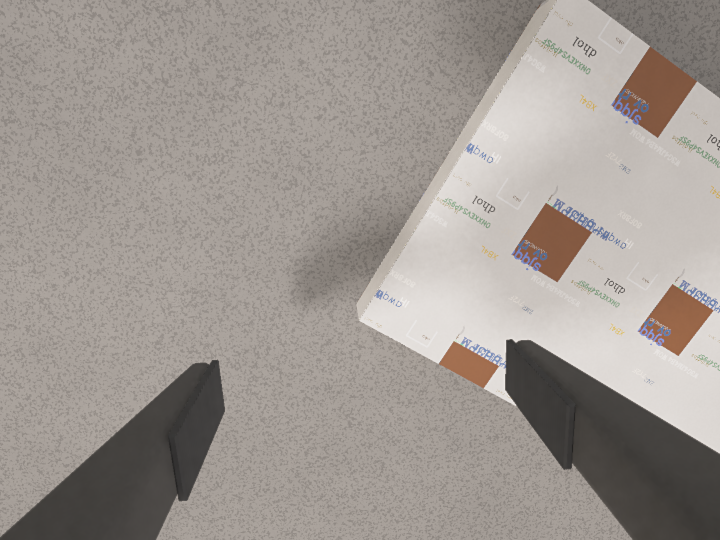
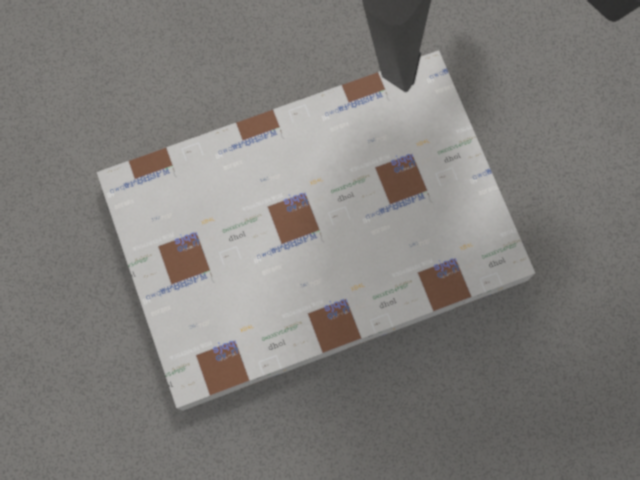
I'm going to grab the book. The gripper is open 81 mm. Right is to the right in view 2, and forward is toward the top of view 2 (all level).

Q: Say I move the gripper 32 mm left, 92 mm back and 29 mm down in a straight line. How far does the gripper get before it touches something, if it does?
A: All the way
